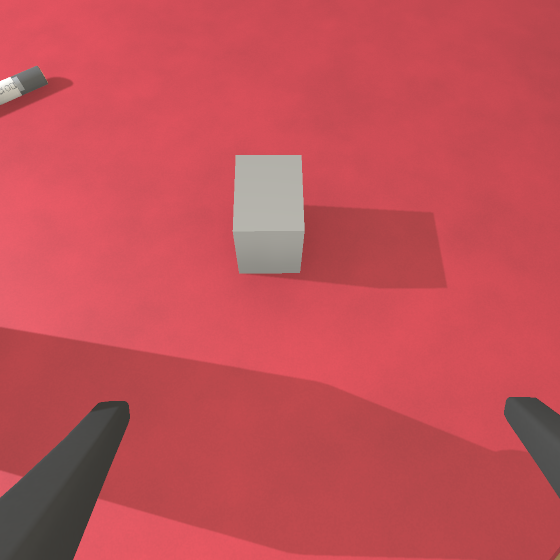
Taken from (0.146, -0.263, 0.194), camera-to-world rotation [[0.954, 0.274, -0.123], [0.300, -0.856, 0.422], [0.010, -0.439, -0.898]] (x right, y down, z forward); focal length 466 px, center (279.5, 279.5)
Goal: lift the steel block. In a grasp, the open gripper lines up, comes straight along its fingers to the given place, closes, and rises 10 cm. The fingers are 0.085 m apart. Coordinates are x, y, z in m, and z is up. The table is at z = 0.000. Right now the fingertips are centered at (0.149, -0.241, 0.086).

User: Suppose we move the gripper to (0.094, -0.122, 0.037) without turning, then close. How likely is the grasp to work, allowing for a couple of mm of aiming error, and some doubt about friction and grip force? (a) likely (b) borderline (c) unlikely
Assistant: c
